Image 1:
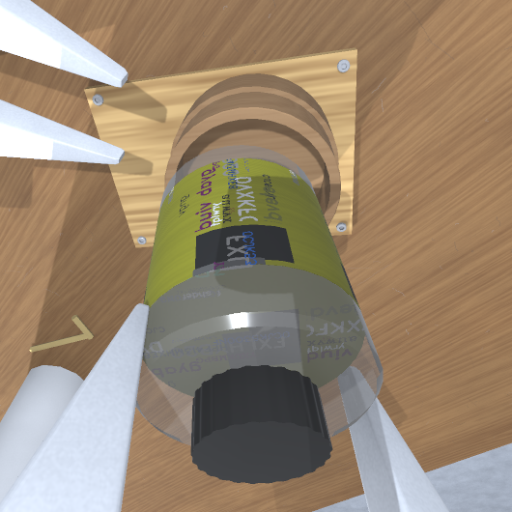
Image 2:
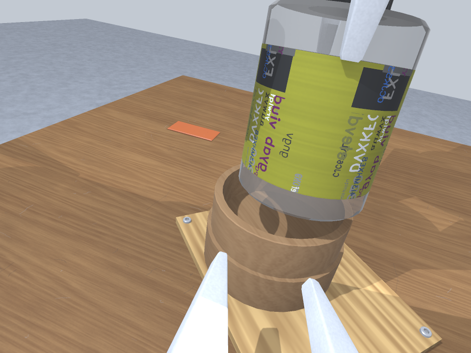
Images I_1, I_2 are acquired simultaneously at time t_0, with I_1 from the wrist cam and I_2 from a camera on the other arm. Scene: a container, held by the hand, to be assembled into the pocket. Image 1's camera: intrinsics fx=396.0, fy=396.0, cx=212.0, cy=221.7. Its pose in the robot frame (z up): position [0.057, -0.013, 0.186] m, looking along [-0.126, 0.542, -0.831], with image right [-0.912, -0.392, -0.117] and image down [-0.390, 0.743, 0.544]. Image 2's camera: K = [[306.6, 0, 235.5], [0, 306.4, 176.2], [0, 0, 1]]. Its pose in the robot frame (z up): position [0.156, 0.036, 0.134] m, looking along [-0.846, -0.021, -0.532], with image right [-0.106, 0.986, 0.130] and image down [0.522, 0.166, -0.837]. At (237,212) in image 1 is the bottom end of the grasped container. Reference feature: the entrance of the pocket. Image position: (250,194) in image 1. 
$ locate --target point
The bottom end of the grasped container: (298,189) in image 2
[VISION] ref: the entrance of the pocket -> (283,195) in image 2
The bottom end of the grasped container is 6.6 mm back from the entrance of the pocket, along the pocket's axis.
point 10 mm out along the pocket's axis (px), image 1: (249,207)
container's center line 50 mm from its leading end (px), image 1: (247,313)
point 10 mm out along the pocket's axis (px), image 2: (287,178)
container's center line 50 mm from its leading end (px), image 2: (327,84)
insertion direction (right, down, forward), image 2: [-0.13, 0.84, 0.53]
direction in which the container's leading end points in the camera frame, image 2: [-0.16, 0.90, 0.41]
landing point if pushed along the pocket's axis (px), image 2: (295,200)
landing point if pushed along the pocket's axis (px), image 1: (238,204)
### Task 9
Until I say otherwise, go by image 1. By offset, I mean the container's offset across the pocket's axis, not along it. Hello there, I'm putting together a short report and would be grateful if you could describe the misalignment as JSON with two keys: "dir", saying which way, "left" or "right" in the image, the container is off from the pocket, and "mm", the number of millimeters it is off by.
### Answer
{"dir": "left", "mm": 4.2}
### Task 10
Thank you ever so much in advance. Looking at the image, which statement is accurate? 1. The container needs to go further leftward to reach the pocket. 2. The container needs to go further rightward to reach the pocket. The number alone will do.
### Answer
2
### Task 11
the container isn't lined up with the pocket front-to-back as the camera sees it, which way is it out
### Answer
back, away from the camera
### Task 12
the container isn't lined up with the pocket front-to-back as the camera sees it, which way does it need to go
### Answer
forward, toward the camera
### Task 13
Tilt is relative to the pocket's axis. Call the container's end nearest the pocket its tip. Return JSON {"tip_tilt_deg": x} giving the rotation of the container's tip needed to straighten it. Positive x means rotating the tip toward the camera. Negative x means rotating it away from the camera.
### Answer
{"tip_tilt_deg": -4}
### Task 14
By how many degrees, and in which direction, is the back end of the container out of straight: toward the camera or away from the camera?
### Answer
4°, away from the camera
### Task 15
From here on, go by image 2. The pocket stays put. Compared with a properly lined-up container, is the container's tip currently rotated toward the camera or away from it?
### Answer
The tip is rotated 8° toward the camera.
